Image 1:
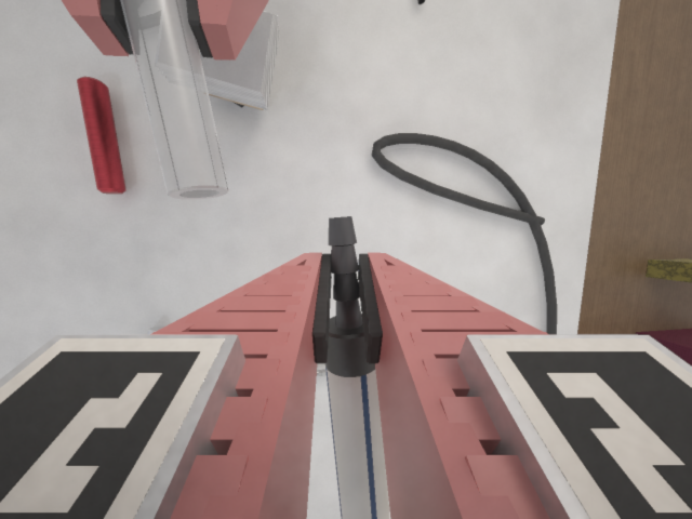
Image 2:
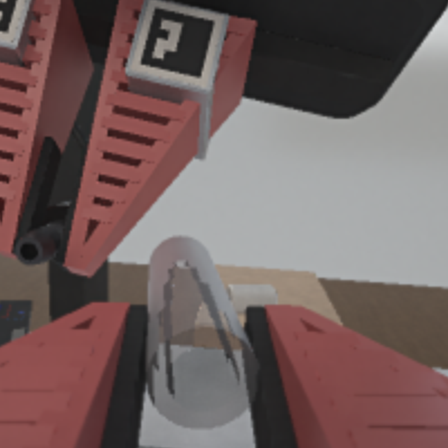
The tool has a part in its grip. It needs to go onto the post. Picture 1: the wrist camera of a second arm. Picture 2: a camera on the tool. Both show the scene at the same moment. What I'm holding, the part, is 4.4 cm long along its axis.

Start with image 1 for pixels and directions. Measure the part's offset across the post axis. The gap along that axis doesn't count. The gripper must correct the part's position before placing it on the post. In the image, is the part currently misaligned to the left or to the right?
To the left

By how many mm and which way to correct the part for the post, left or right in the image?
29 mm right

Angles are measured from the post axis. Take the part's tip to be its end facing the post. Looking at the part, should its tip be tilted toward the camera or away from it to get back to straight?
away

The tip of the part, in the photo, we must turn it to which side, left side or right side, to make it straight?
left

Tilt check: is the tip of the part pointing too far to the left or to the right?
right
